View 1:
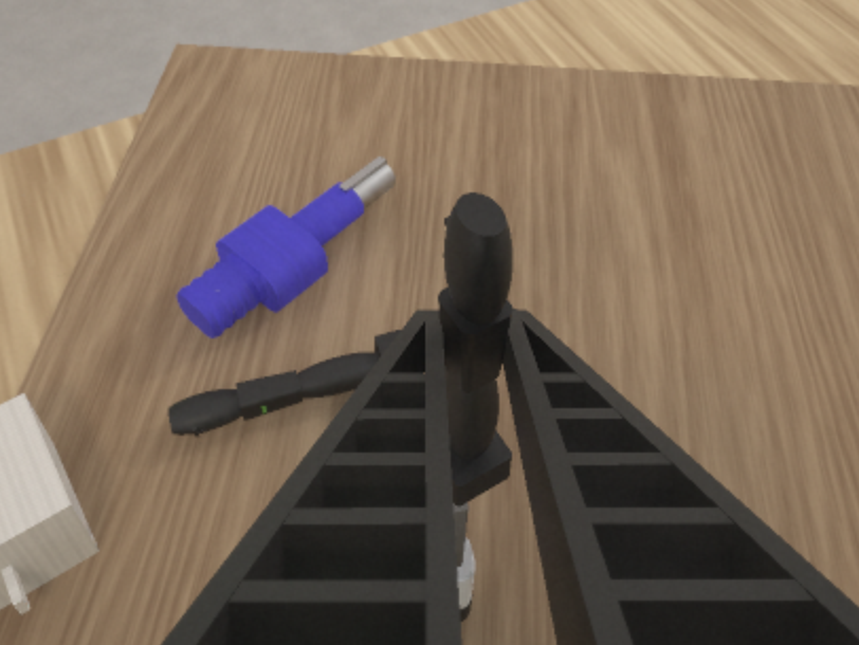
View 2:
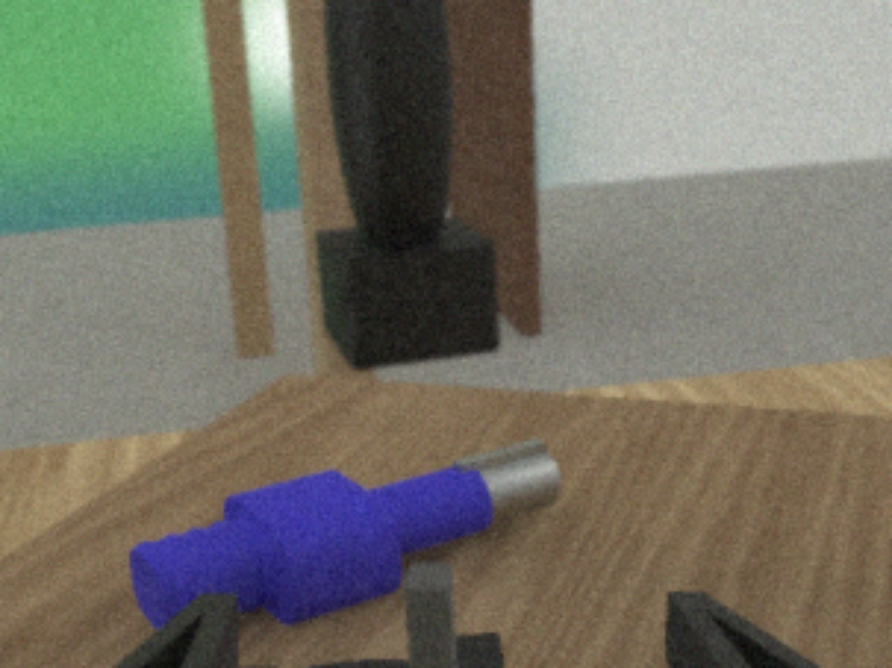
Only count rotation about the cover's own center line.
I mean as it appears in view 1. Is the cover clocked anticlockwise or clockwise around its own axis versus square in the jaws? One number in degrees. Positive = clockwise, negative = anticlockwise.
-30
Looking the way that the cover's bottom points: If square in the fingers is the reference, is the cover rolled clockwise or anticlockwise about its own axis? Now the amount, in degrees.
Anticlockwise, 30°
